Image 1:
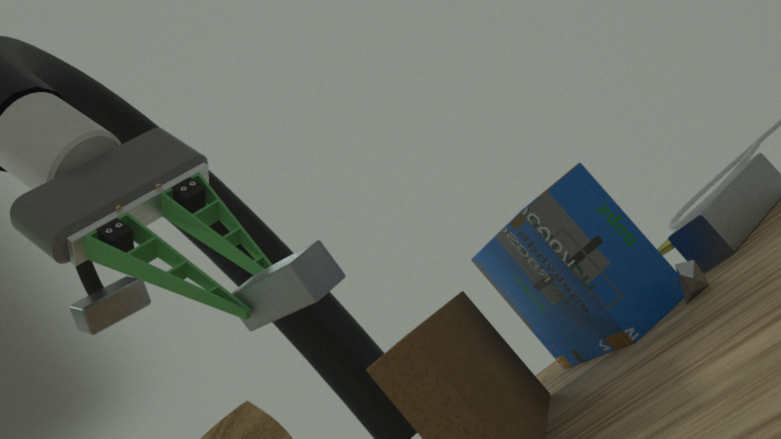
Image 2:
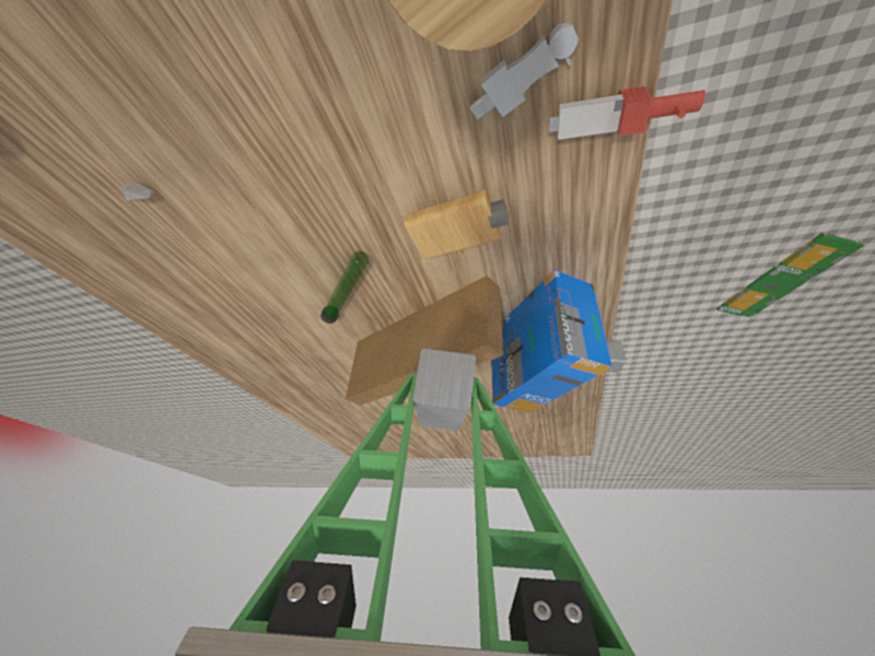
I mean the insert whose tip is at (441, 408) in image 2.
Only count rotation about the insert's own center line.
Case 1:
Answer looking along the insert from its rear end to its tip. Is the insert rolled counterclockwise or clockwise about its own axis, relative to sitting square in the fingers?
clockwise
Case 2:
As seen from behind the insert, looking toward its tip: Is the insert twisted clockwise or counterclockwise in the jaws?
clockwise
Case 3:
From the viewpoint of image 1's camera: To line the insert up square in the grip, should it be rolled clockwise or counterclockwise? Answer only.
clockwise
